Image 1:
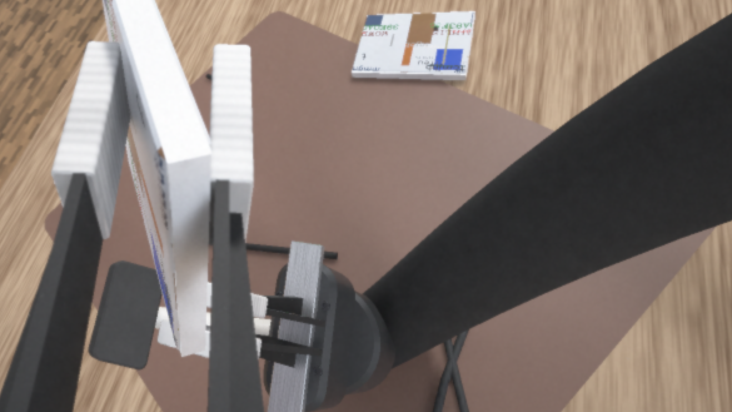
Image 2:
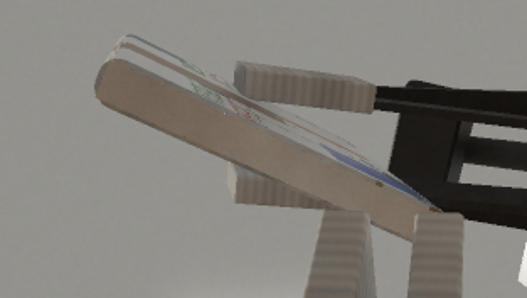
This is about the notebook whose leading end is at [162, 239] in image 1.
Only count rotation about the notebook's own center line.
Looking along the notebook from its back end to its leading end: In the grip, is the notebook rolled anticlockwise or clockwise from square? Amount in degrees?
19° anticlockwise
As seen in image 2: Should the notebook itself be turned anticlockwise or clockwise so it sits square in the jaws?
anticlockwise
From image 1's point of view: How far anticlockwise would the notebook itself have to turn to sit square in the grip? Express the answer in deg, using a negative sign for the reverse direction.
-19
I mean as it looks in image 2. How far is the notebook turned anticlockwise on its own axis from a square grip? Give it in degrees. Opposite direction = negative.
-19
